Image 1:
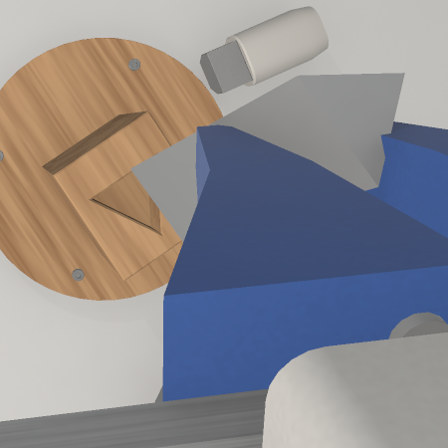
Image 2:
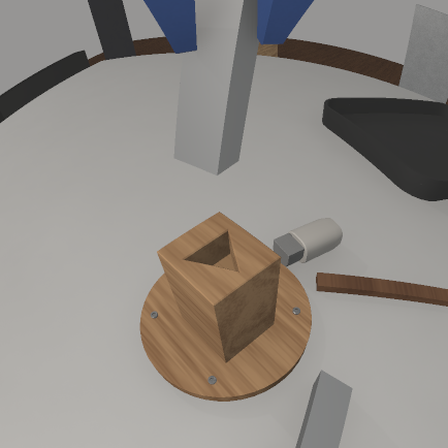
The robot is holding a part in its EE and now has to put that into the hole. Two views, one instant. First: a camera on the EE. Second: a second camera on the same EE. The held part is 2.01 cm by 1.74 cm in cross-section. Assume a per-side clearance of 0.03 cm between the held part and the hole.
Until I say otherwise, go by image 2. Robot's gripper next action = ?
Swing the part's tail end 13 deg left and 16 deg towards the camera, pivoting on its tip. Turn it 29 deg counterclockwise, as seen from its tail end. Move the part 2.0 mm left and 4.2 mm towards the camera. Then slide it straight in.
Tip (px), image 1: [174, 191]
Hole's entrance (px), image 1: [136, 196]
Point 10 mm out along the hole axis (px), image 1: [143, 199]
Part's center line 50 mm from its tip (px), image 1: [311, 132]
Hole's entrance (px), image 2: [216, 252]
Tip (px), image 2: [209, 163]
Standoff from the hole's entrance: 35.6 mm
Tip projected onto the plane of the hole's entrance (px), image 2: [220, 243]
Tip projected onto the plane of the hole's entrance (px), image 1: [144, 180]
